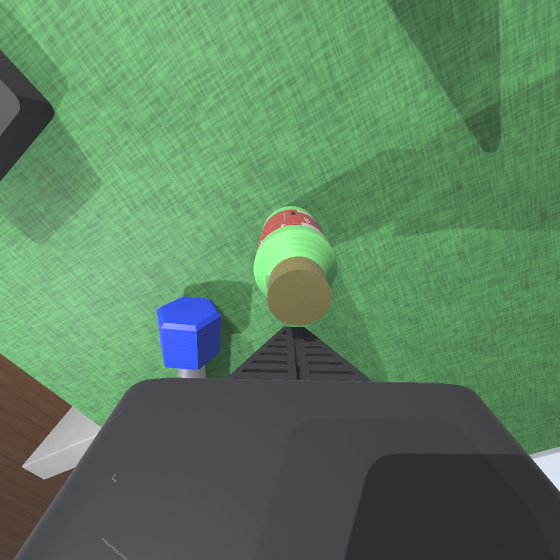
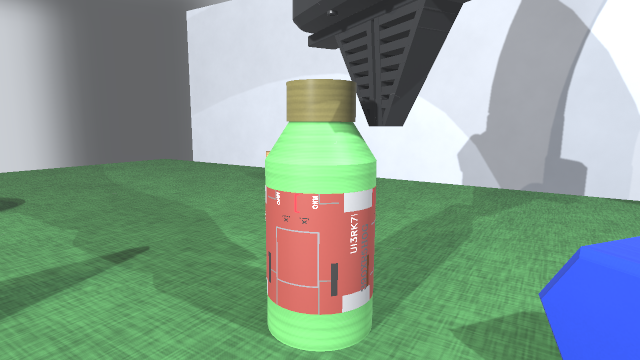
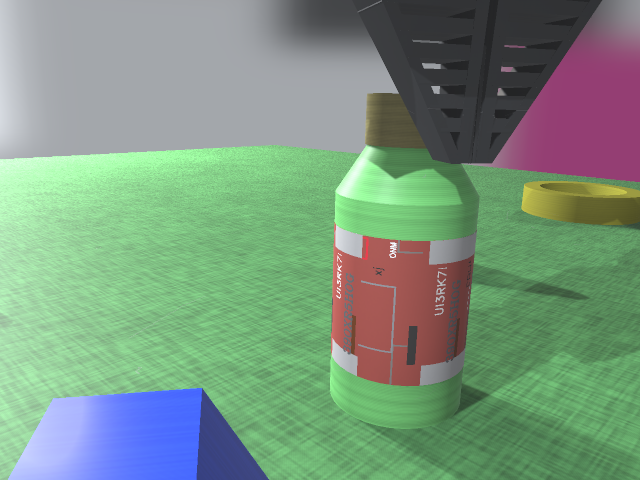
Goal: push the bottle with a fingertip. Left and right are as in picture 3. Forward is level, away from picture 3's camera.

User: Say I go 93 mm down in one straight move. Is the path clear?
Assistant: No
